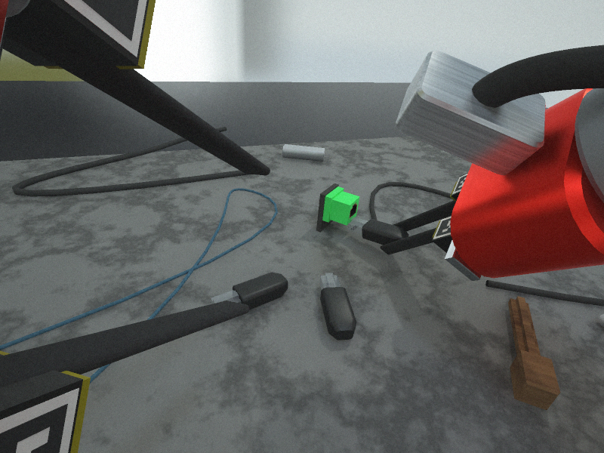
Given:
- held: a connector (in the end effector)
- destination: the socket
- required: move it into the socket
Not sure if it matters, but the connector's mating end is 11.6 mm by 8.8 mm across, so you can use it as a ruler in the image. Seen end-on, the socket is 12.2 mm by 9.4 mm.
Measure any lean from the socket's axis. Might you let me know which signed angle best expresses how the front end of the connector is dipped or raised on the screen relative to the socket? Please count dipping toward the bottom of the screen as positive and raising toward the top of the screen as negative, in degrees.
+2°

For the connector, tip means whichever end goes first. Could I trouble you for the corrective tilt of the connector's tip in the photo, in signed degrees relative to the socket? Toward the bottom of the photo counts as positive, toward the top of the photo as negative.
-2°

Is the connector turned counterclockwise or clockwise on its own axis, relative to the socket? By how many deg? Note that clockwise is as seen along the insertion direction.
Unclear from this view: probably between 11° clockwise and 24° counterclockwise. A closer look or another angle would help.

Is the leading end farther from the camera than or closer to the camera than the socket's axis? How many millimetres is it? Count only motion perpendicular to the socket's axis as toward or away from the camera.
Hard to tell from this view: probably between 7.0 mm closer and 5.0 mm farther. A closer look or another angle would help.

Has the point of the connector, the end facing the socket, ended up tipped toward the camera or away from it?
Away from it

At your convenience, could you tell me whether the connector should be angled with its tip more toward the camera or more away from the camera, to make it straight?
Toward

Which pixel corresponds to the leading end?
(352, 223)

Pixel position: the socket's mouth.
(353, 210)

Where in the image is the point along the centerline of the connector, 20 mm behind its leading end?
(372, 230)

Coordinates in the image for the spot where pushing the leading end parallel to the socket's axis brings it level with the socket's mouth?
(350, 223)
